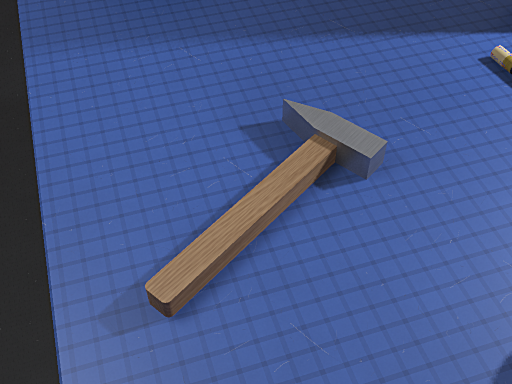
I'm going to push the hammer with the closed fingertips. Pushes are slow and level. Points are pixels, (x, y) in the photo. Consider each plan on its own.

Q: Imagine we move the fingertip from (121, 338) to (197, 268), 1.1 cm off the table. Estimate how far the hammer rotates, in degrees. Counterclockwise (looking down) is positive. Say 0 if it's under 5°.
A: 0

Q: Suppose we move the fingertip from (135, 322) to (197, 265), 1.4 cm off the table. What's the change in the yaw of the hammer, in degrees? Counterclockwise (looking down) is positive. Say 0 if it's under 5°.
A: 0

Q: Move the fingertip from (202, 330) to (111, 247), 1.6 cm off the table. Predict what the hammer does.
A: It slides, and turns clockwise by about 20° (seen from above).

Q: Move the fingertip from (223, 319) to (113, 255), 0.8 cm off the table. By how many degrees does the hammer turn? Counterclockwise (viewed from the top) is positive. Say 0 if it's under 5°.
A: -22

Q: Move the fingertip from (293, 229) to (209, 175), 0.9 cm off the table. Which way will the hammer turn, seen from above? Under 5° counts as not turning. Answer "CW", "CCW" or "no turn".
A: CW

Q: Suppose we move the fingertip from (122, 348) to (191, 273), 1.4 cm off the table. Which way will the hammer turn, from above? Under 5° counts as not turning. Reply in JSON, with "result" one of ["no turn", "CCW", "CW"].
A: {"result": "no turn"}
